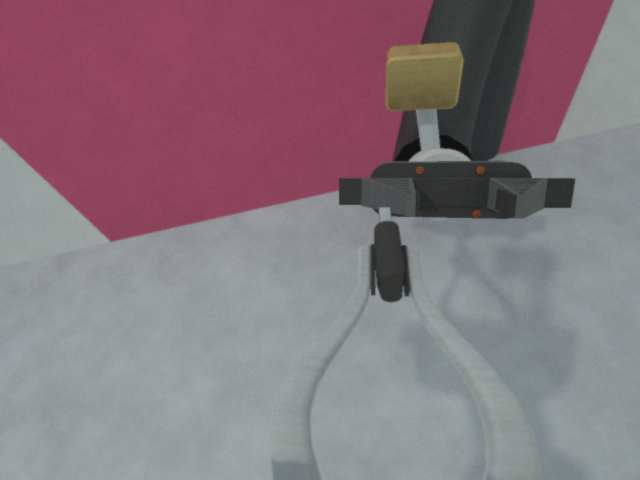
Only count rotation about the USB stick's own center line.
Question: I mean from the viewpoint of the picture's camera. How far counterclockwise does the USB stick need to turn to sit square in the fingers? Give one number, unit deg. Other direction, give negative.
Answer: -2
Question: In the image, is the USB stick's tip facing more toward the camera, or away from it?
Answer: away
